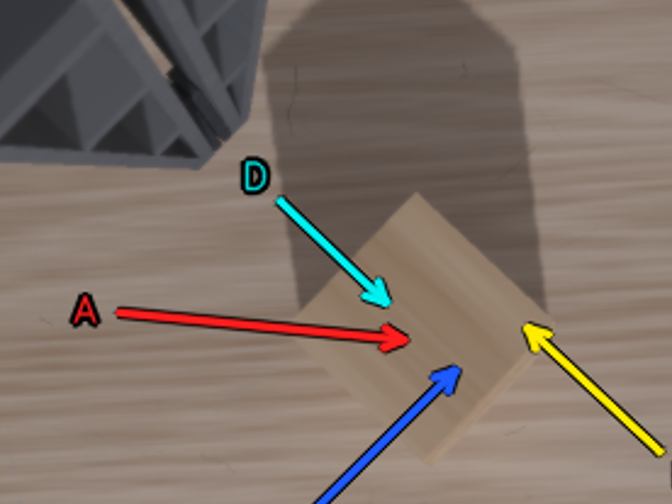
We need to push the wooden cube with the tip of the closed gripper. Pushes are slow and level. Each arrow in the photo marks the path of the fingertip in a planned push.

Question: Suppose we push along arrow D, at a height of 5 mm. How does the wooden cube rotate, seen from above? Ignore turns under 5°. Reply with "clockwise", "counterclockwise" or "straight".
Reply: straight
